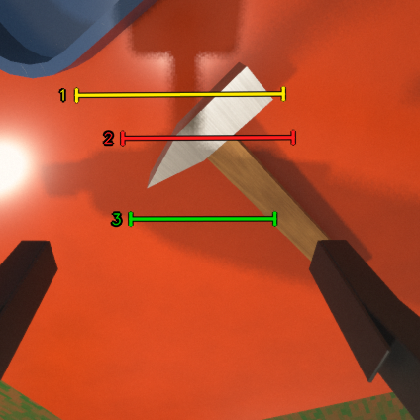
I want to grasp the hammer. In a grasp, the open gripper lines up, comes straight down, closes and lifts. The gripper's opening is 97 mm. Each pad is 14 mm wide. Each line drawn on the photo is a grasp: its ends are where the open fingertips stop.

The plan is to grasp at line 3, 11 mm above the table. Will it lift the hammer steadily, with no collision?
No
